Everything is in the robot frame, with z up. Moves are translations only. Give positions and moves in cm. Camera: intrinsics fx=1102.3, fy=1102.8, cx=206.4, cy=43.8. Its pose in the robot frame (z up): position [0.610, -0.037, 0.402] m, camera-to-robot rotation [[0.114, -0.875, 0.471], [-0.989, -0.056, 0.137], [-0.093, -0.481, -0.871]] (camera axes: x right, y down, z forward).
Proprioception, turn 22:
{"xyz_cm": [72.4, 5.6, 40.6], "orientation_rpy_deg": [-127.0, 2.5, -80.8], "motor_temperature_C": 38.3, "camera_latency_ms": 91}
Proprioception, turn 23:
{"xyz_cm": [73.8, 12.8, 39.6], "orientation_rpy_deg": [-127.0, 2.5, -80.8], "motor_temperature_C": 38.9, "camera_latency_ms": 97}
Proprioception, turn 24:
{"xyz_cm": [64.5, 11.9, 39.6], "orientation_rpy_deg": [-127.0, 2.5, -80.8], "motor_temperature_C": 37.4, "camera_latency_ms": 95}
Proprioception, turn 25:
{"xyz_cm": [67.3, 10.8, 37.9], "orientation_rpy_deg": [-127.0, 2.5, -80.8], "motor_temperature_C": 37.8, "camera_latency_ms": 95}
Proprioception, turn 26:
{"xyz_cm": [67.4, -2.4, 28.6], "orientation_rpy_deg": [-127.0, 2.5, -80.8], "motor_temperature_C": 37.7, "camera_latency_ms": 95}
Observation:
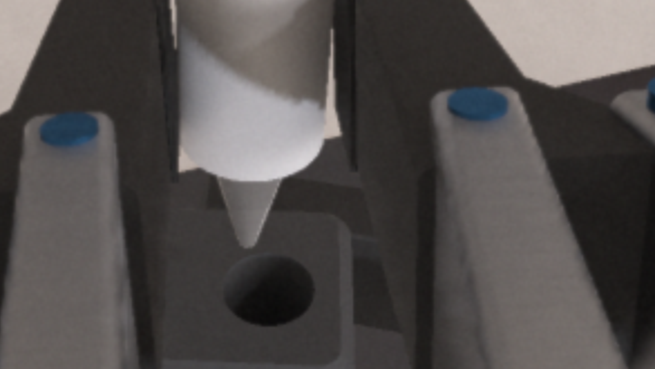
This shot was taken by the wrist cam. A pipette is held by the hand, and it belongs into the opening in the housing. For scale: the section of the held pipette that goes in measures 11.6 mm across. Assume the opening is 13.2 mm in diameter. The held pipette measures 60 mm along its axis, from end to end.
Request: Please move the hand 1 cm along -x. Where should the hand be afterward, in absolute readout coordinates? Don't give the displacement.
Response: [66.4, -2.4, 28.6]
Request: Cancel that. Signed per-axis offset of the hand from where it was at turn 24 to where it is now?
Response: [2.9, -14.3, -11.0]
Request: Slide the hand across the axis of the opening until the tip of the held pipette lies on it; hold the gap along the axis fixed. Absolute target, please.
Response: [67.4, -2.7, 28.6]
